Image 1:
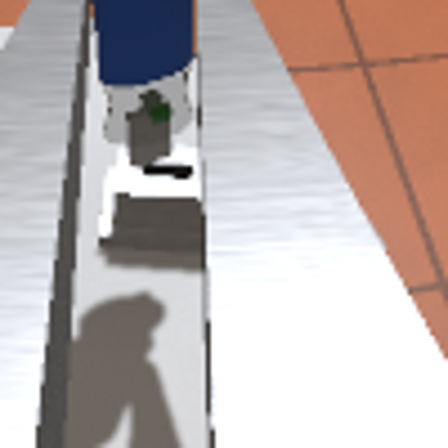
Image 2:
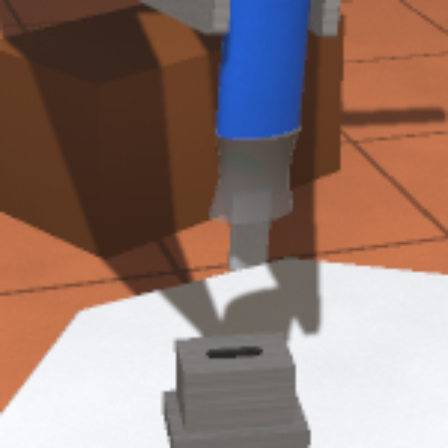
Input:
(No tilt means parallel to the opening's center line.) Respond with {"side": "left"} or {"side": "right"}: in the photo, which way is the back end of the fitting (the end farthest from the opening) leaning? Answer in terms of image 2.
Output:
{"side": "right"}
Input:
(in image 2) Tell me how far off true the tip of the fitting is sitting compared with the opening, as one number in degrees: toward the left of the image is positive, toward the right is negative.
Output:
4°
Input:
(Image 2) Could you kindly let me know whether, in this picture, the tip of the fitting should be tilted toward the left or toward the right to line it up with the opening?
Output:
The tip should be tilted toward the right.
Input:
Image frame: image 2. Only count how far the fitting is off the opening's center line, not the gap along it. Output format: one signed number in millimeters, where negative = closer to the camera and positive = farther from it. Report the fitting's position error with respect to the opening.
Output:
7.1
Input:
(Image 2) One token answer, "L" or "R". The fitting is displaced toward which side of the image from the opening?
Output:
R
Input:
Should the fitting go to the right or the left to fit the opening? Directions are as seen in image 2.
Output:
It should go to the left.
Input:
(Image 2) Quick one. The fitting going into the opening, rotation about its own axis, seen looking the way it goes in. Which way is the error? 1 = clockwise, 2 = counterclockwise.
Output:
2
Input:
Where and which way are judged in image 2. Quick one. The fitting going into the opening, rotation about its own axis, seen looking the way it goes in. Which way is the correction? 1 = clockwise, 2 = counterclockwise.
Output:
1
